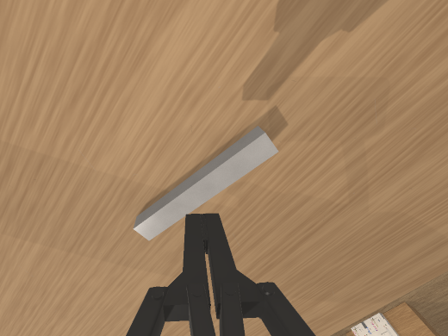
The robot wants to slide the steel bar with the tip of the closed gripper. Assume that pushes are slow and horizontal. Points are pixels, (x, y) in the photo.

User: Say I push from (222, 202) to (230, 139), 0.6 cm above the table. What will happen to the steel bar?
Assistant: It slides, and turns counterclockwise by about 25° (seen from above).
